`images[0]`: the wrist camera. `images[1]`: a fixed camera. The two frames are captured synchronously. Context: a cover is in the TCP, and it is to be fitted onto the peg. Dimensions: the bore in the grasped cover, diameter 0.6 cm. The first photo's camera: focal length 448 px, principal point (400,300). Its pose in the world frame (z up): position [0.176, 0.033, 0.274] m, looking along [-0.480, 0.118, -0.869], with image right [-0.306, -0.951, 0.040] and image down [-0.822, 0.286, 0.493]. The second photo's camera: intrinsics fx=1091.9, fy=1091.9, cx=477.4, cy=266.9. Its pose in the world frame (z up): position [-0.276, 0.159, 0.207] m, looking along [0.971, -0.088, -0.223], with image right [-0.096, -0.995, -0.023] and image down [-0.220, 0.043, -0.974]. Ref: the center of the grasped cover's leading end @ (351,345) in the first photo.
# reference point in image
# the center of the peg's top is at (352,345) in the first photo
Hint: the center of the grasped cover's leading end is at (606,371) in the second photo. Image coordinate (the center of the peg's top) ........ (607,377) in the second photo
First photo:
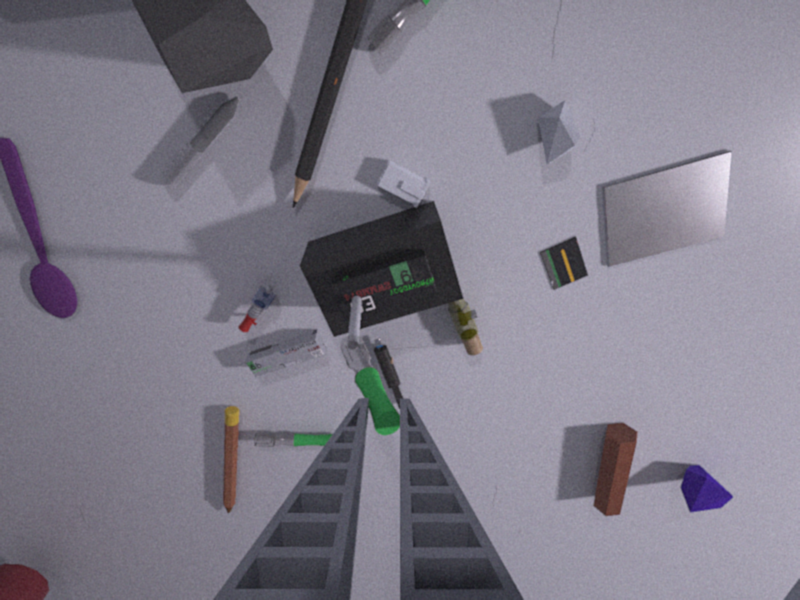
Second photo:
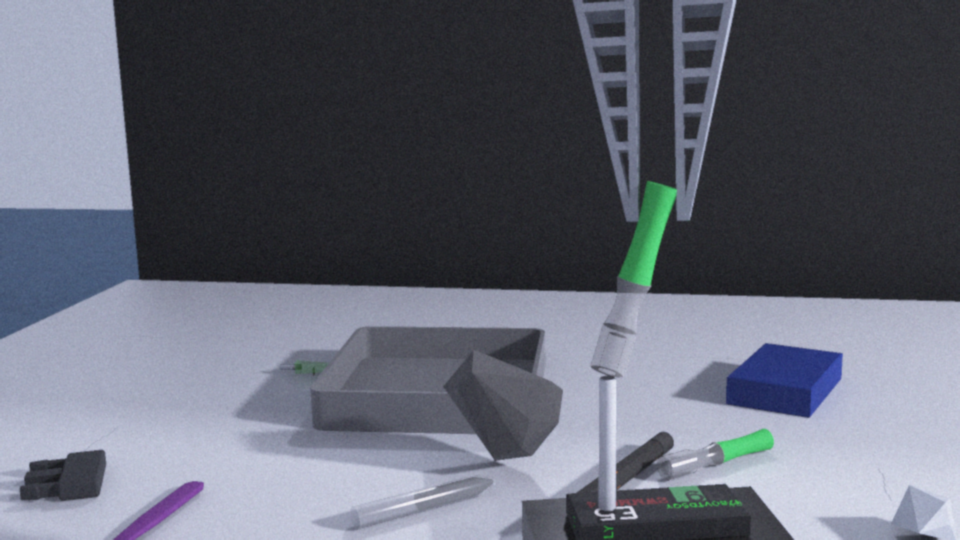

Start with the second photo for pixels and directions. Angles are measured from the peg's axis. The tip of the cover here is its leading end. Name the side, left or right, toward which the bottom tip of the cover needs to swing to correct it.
right

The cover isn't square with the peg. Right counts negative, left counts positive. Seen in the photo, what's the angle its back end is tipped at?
-16°

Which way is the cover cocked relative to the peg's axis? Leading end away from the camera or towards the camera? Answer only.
Towards

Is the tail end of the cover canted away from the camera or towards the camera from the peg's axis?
Away

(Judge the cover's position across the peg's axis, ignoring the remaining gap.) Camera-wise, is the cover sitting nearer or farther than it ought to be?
farther

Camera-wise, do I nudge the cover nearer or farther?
nearer
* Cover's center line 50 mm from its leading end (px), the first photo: (378,402)
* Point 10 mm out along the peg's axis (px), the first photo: (351,358)
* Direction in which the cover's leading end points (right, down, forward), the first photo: [-0.31, -0.36, 0.88]
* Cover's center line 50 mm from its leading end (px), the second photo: (651,225)
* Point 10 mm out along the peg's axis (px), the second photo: (607,348)
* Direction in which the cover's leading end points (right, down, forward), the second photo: [-0.26, 0.95, 0.16]
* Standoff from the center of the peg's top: 1.7 mm
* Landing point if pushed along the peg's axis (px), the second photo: (606,376)
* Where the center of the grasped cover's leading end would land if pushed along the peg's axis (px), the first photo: (351,343)

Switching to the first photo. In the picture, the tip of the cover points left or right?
left

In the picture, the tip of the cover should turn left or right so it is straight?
right

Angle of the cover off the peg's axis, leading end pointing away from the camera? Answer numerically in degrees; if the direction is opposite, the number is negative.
9
